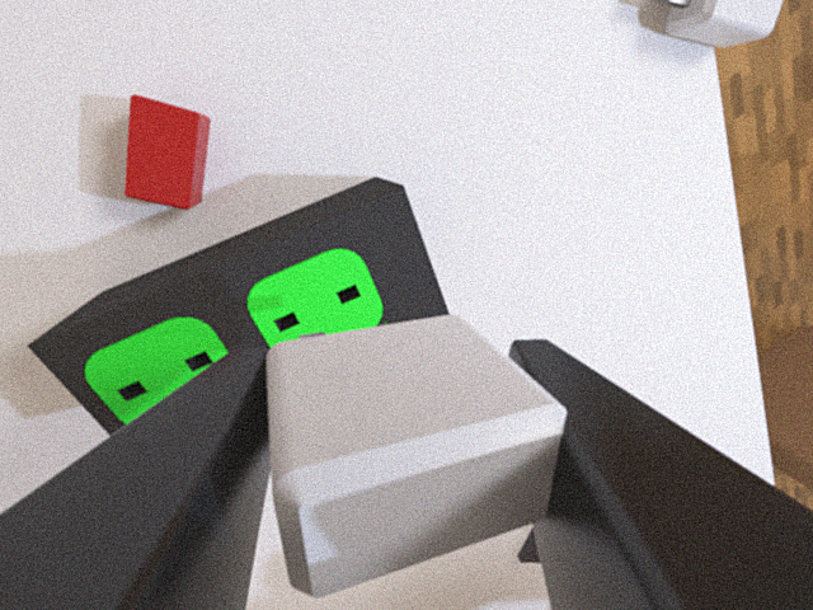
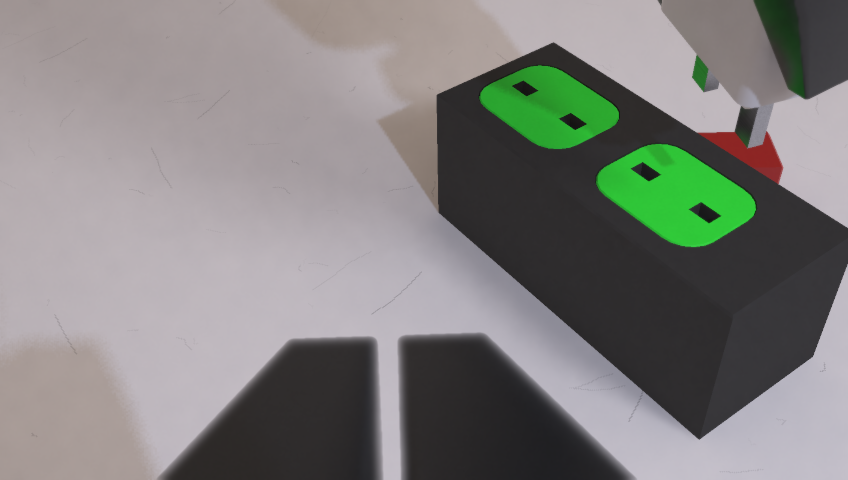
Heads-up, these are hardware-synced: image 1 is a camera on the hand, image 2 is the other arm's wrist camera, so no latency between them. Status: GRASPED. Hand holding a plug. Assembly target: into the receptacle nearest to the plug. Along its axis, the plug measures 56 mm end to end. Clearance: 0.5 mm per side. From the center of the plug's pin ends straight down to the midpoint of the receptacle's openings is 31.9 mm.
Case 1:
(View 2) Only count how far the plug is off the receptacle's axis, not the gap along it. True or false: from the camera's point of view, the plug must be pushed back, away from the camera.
True

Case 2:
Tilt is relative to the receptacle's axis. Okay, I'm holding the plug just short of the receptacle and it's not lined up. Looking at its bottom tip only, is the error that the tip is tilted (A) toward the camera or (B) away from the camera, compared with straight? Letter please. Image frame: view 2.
B

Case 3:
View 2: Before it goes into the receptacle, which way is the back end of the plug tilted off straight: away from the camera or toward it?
The back end is tilted 5° toward the camera.

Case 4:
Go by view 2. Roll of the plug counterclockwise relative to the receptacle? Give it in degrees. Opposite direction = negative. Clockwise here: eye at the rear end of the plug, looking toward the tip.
-19
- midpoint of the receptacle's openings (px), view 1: (318, 308)
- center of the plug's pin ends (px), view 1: (355, 332)
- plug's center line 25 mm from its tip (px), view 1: (381, 386)
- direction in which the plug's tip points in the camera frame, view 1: [-0.32, -0.38, 0.87]
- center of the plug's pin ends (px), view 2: (725, 111)
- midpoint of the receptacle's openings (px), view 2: (674, 191)
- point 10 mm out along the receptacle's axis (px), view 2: (680, 163)
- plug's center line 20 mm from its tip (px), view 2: (741, 46)
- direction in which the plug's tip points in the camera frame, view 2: [0.04, 0.67, 0.75]
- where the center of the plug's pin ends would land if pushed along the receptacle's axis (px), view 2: (704, 207)
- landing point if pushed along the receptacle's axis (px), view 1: (342, 293)
